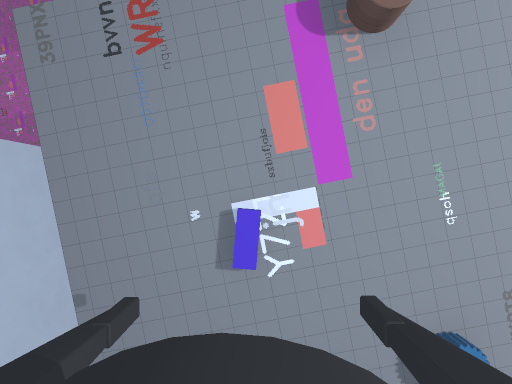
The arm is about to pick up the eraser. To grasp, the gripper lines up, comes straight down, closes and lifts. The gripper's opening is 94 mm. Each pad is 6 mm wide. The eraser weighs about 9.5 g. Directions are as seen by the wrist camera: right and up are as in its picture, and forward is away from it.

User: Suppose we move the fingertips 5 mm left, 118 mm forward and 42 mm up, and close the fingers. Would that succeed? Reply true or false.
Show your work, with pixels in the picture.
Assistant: Open fingertips: [194, 199] and [299, 198]
Their height above the table: 3 mm
Way in: clear.
Between the pads: nothing. They close 5 mm to the side of it.
Answer: false
